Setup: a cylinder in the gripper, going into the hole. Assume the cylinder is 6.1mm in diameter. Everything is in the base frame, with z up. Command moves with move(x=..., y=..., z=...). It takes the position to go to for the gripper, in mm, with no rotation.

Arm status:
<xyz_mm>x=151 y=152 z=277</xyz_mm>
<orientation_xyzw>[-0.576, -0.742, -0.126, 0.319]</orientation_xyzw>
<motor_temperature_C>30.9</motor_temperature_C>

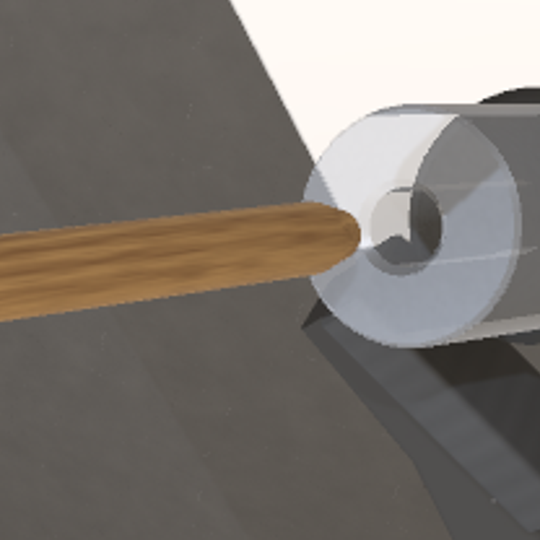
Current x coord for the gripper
151 mm
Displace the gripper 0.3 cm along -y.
move(x=151, y=149, z=277)
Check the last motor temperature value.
30.9 C
